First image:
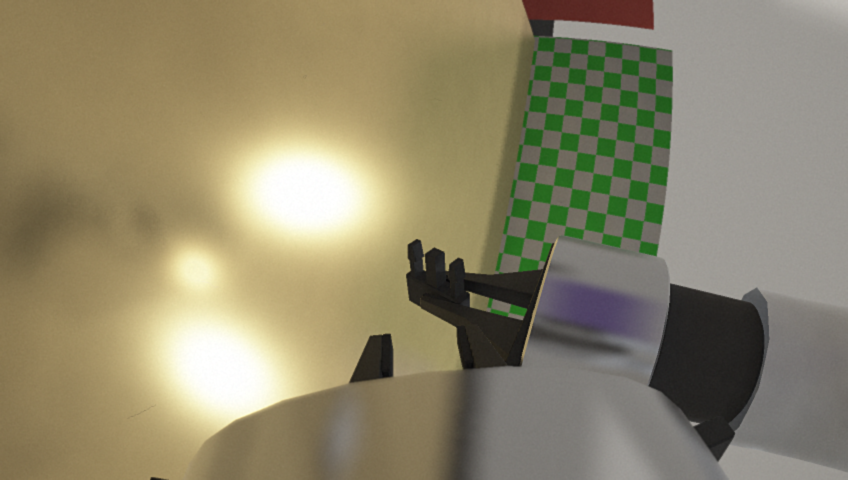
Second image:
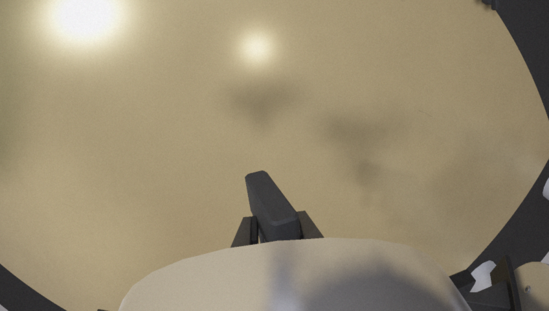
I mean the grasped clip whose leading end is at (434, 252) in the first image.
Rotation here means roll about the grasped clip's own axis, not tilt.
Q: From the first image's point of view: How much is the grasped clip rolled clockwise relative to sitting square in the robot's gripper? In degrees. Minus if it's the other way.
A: +16
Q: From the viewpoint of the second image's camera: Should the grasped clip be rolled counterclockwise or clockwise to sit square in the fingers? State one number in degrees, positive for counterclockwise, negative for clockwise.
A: -16
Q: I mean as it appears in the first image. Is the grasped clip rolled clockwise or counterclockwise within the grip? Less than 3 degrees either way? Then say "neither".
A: Clockwise
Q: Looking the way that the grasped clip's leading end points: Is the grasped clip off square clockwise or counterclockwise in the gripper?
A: Counterclockwise
